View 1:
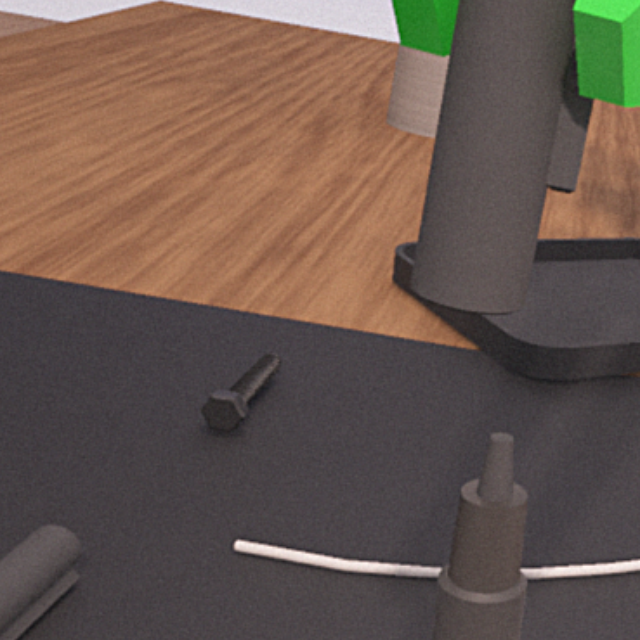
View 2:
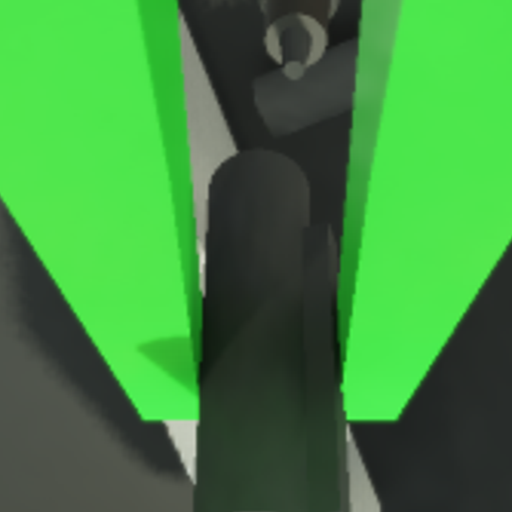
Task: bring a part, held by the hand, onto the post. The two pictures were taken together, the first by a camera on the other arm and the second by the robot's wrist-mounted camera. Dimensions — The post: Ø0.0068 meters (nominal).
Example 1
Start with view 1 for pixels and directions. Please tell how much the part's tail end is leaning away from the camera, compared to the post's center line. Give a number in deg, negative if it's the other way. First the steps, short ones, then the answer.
If it were straight, the part would be seen about 72° from end-on
It's seen about 74° from end-on
Its tail end leans 74 - 72 = 2° away from the camera, so its leading end points toward the camera
So: 2
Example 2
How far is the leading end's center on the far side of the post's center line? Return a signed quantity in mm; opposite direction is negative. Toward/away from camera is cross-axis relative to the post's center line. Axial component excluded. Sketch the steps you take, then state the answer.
View 1: leading end at [467, 297], post at [502, 437]
View 2: leading end at [258, 192], post at [294, 70]
Let g be the gap along the axis, d the offset away from view 1's camera, and s the offset to the right in view 1
s ≈ -4.5 mm
In view 1 it looks 11.5 mm out along the axis: 0.91 g + 0.42 d + 0.01 s = 11.5
In view 2 it looks 11.5 mm out along the axis: 0.5 g - 0.78 d - 0.36 s = 11.5
Solving: g = 14.3 mm, d = -3.5 mm
So: -3.5
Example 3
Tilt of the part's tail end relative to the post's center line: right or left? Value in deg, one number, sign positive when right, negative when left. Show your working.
Leading end at [467, 297]
20 mm back along its center line: [511, 63]
If it were straight, that would be at [495, 61]
The difference has a component of 15.4 px right
At about 12.87 px/mm, that's 15.4 / 12.87 = 1.2 mm
Its tail end leans asin(1.2 / 20) = 3° that way, so its leading end points left
So: 3
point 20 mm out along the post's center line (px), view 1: [530, 228]
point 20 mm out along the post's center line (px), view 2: [286, 182]
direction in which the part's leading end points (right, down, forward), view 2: [0.00, -0.60, 0.80]
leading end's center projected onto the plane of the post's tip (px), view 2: [265, 113]
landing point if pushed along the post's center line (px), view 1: [449, 448]
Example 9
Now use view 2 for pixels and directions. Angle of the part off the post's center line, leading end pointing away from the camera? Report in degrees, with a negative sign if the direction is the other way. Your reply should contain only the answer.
3
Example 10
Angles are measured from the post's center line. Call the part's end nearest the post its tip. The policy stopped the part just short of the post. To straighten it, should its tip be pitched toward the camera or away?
Its tip should be pitched toward the camera.
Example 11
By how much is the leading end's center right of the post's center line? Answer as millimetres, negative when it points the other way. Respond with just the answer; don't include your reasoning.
-2.5
